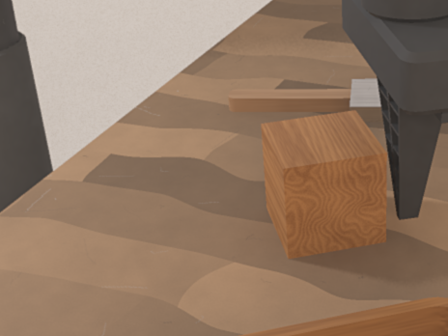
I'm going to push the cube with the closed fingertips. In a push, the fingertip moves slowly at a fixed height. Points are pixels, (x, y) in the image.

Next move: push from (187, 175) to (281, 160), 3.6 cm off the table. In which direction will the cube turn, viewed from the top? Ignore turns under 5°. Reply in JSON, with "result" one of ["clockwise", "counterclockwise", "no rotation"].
{"result": "clockwise"}
